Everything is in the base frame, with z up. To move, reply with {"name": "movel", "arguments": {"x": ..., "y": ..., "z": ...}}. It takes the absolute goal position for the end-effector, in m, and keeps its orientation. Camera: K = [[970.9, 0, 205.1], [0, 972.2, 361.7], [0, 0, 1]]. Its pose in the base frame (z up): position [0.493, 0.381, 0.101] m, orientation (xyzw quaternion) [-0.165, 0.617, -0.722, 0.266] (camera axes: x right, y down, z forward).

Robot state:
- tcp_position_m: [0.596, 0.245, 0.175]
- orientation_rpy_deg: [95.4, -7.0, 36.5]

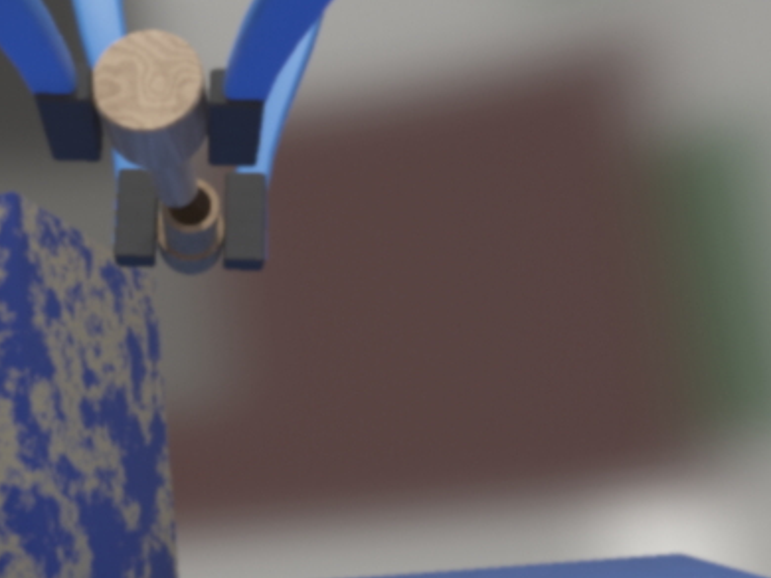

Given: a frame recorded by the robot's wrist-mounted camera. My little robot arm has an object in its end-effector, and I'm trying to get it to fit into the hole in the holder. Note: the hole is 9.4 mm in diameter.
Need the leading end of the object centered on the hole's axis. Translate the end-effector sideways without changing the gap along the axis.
{"name": "movel", "arguments": {"x": 0.594, "y": 0.244, "z": 0.172}}
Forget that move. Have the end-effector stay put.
{"name": "movel", "arguments": {"x": 0.596, "y": 0.245, "z": 0.175}}
